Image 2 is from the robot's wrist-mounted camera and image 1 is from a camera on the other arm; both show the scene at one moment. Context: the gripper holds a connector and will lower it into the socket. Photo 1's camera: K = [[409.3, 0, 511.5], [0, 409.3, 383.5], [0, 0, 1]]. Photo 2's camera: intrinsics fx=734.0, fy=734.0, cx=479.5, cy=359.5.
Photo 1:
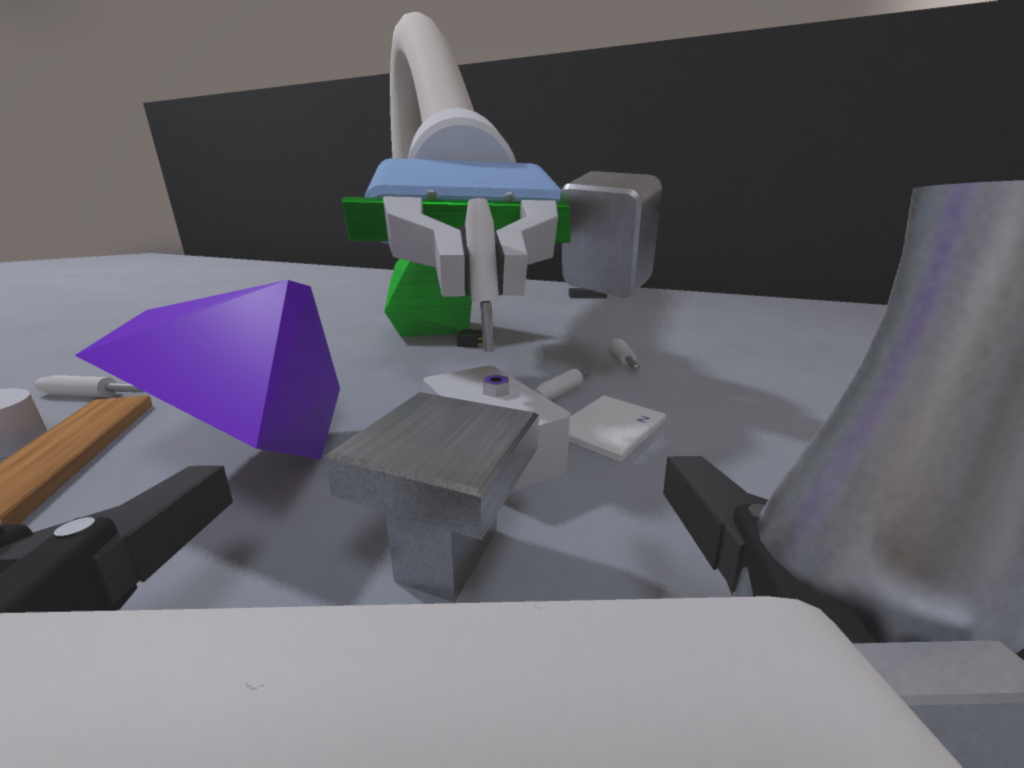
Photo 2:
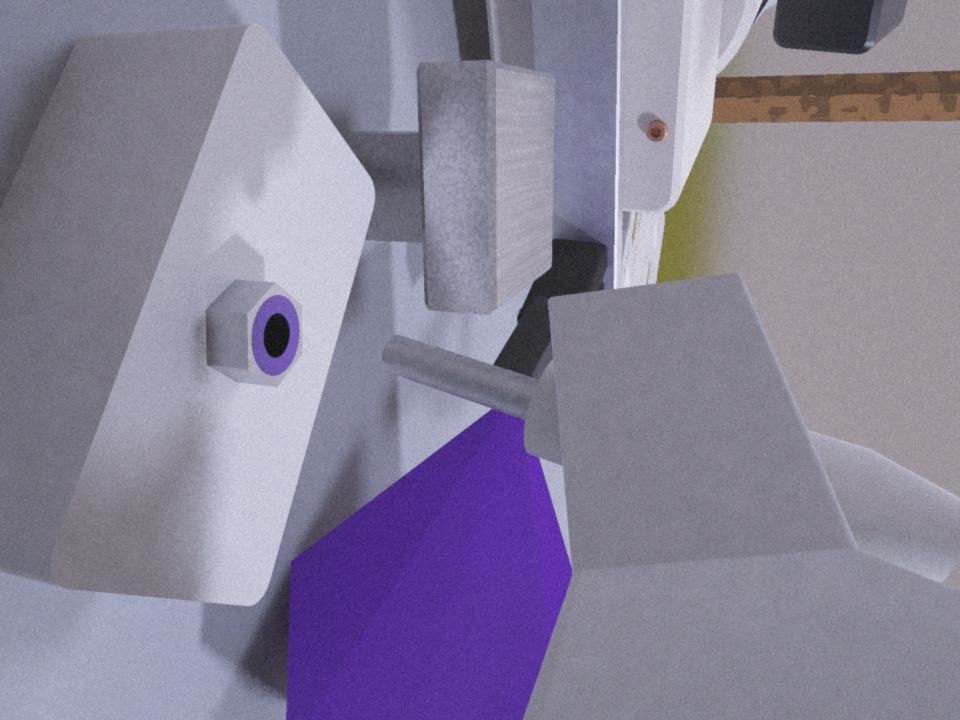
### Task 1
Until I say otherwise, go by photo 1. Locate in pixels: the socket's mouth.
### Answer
[496, 379]
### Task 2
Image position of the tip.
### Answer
[489, 351]
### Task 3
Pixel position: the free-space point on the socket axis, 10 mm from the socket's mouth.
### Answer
[496, 354]
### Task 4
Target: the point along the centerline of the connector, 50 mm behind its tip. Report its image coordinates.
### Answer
[478, 204]
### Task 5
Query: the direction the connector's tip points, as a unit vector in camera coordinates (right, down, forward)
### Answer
[0.07, 0.98, 0.18]
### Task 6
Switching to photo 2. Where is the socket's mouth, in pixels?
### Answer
[276, 335]
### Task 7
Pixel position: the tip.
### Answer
[388, 351]
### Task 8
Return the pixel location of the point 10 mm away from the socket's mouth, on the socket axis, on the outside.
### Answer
[362, 343]
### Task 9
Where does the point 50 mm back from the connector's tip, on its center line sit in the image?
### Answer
[935, 535]
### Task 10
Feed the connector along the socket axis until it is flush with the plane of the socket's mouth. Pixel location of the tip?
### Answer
[292, 342]
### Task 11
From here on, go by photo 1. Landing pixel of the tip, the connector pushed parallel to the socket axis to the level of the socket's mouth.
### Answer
[489, 381]
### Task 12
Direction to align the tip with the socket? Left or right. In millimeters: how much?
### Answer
right, 2.4 mm
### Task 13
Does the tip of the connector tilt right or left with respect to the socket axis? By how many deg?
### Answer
right, 4.2 deg
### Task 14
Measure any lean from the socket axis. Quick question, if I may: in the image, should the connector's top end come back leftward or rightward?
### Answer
It should come back 4.2° rightward.
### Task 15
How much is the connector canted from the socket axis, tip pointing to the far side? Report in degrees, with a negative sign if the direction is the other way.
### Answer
-11.9
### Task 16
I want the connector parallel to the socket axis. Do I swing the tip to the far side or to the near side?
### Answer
far side
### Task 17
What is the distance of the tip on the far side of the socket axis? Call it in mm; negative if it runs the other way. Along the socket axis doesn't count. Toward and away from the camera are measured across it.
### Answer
-1.8
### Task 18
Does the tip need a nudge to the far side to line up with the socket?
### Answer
yes
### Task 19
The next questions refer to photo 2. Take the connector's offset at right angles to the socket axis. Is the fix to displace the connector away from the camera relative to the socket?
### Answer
No
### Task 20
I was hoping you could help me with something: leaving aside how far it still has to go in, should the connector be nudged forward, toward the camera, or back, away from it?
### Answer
forward
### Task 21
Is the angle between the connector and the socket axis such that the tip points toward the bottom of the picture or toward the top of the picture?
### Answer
up
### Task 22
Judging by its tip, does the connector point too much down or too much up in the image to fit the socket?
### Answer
up
